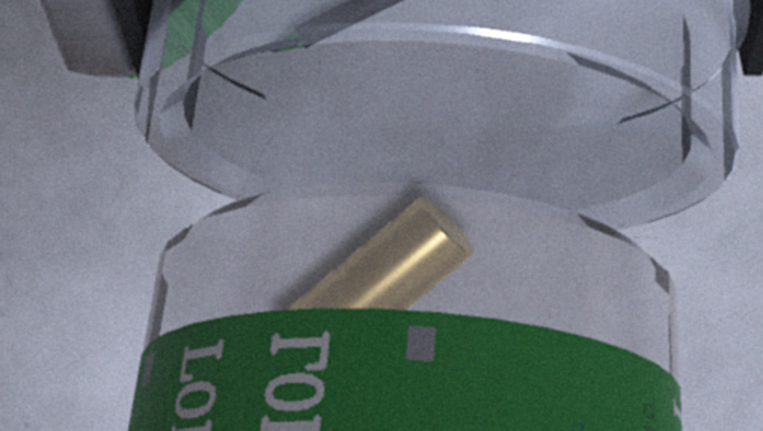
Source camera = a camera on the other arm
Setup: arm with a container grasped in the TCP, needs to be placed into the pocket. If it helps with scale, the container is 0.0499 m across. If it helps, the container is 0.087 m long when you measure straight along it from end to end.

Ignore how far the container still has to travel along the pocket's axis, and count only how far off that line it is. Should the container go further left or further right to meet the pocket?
right
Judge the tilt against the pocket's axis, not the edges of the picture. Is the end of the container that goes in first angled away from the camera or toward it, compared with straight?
away
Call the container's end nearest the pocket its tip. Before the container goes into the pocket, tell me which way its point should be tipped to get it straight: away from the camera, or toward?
Toward
